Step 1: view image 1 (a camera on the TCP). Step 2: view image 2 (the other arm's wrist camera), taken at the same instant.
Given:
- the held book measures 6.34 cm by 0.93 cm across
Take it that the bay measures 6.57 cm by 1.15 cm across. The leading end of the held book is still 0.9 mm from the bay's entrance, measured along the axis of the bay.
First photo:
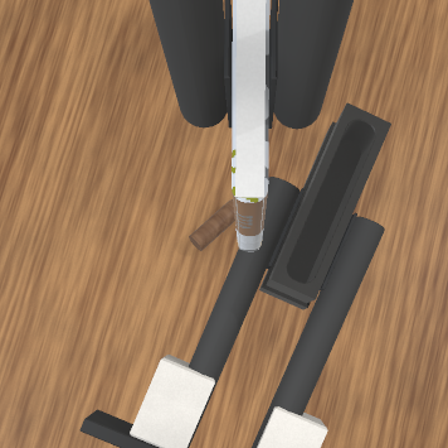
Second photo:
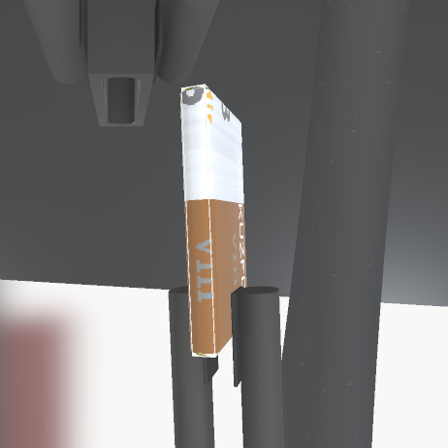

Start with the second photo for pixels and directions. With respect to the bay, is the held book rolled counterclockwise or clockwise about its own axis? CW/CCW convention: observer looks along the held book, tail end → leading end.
Counterclockwise
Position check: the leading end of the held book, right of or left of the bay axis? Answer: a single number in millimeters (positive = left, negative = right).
-33
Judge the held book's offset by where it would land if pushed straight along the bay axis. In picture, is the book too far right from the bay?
Yes
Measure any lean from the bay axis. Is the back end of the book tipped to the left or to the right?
right
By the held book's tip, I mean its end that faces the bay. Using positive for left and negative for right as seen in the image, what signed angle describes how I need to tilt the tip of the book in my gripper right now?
-3°
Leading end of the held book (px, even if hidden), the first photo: (250, 167)
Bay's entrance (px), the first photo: (331, 201)
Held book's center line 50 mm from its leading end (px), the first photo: (250, 119)
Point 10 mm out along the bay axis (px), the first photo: (335, 195)
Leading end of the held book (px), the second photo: (214, 107)
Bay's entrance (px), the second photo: (121, 105)
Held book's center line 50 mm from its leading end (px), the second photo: (220, 247)
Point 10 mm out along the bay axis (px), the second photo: (121, 133)
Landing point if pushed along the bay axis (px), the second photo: (214, 104)
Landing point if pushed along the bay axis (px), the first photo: (250, 168)
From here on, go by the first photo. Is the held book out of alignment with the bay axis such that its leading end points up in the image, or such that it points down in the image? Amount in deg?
Down, 1°
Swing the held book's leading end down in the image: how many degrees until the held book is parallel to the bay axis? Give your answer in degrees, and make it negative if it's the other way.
-1
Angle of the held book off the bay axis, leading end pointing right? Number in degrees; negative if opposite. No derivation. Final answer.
3
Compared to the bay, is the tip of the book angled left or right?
Right.
